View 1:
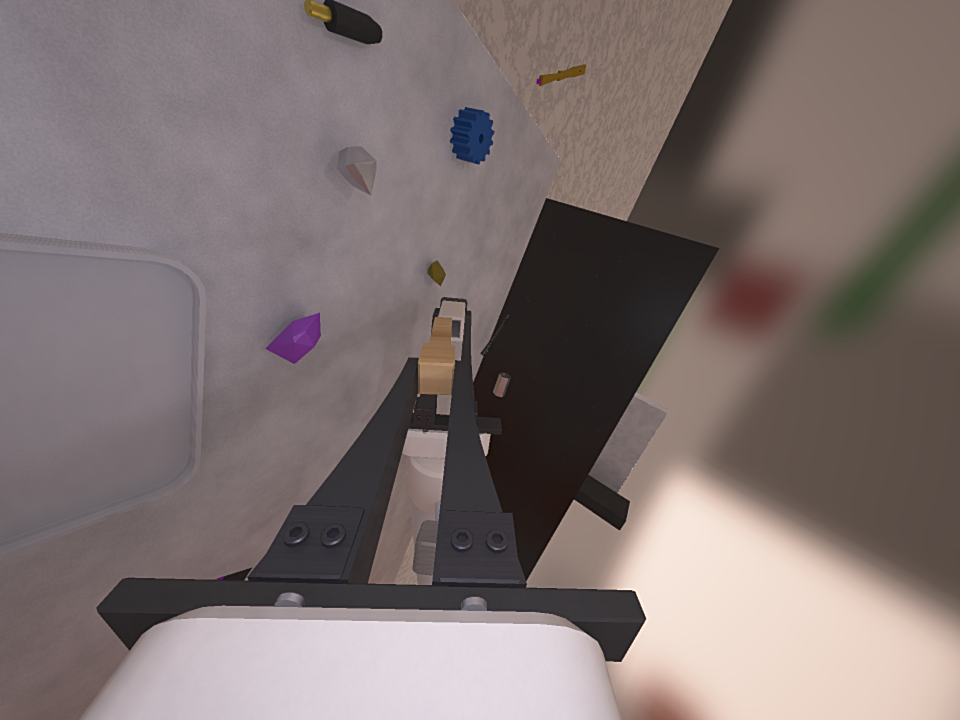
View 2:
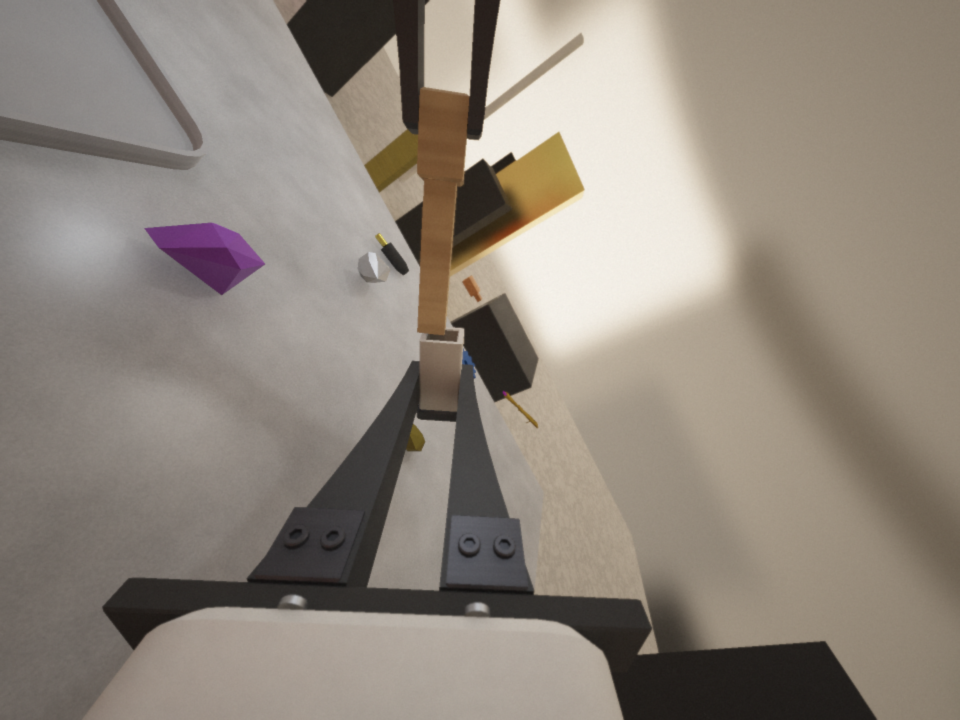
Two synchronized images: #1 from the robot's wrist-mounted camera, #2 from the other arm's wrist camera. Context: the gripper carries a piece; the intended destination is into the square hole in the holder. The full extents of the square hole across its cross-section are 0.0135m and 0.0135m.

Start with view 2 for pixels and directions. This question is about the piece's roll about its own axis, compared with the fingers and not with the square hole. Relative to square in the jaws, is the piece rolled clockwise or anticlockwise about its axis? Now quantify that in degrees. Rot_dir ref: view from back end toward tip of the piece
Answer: 0.1 degrees anticlockwise

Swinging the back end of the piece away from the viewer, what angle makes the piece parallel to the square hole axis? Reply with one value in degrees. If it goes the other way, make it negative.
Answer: -4.3

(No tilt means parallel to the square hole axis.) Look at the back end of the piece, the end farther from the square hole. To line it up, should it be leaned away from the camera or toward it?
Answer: Toward it

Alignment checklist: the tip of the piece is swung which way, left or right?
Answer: left

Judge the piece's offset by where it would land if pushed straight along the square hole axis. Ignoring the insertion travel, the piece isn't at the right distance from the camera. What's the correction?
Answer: Bring it closer to the camera.

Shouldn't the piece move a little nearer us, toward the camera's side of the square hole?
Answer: Yes
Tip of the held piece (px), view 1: [443, 325]
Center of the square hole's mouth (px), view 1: [450, 328]
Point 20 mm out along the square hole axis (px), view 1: [448, 339]
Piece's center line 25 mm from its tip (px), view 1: [441, 336]
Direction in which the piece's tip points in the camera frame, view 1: [-0.06, -0.39, 0.92]
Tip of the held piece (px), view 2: [432, 329]
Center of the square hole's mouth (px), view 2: [442, 334]
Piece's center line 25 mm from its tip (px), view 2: [435, 274]
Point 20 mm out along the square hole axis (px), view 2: [444, 291]
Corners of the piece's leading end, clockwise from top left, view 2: [420, 324], [445, 327], [444, 335], [417, 332]
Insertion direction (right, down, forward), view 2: [-0.08, 0.89, 0.45]
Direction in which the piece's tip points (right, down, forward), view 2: [-0.12, 0.92, 0.38]
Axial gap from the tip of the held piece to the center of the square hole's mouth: 1 mm
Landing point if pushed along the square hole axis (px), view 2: [431, 331]
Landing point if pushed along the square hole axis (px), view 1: [443, 324]

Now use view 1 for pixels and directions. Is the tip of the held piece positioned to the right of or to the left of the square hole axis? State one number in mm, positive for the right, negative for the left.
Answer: -6

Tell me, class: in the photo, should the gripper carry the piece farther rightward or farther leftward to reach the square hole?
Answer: It should carry it farther rightward.

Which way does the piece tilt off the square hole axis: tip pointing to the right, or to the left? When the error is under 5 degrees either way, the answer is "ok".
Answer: ok

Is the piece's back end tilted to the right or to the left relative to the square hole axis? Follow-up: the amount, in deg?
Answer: 1.4 degrees right
